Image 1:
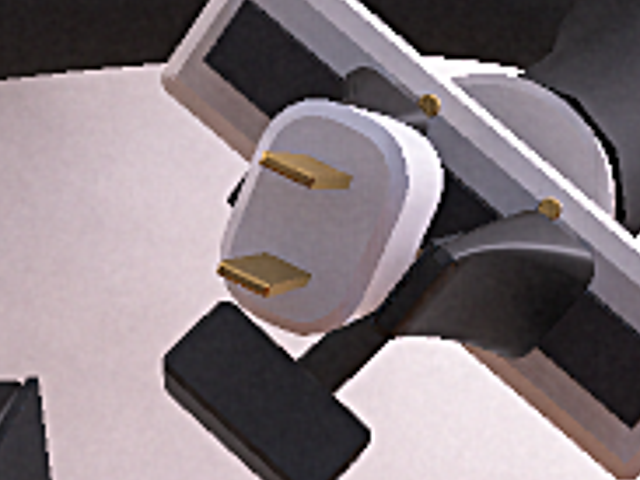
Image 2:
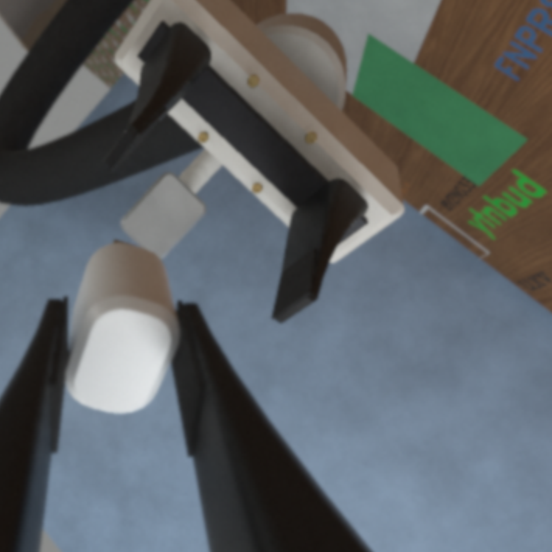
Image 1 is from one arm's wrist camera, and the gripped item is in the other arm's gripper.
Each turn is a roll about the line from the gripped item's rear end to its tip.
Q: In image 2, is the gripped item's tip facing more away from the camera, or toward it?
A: Away
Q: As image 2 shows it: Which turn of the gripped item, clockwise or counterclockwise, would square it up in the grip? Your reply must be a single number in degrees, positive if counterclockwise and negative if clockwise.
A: 15
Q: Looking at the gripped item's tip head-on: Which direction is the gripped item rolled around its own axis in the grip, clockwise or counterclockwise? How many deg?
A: Counterclockwise, 15 degrees
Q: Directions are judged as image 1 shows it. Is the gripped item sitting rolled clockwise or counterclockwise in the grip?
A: Counterclockwise
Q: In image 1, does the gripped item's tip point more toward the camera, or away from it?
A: Toward
